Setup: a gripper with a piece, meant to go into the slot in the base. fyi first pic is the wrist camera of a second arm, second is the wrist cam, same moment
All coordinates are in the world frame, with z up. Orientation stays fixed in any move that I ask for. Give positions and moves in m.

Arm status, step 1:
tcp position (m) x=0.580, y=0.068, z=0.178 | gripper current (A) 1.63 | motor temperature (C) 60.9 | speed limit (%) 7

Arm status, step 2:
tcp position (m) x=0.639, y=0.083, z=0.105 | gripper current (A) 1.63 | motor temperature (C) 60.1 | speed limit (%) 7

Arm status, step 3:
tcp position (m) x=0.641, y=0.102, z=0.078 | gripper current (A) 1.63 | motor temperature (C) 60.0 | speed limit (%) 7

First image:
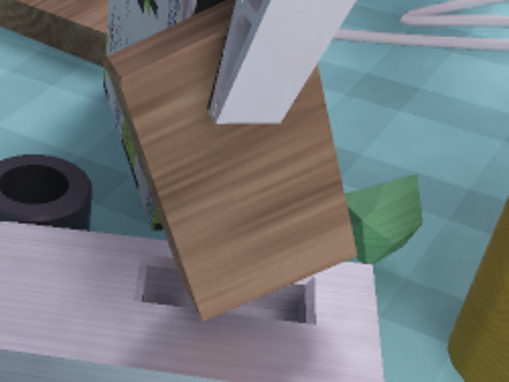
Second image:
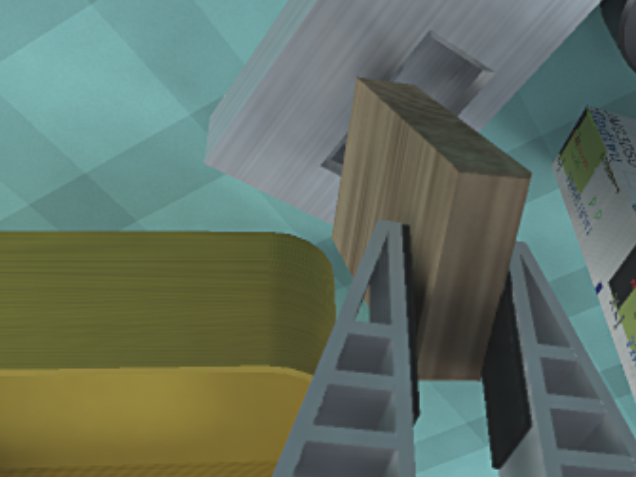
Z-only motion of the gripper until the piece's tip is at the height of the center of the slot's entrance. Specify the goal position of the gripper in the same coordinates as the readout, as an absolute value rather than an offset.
x=0.641, y=0.102, z=0.069
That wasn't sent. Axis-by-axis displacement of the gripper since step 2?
x=0.002, y=0.019, z=-0.027
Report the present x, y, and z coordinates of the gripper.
x=0.641, y=0.102, z=0.078
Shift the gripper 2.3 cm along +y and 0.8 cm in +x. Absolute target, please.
x=0.649, y=0.125, z=0.078
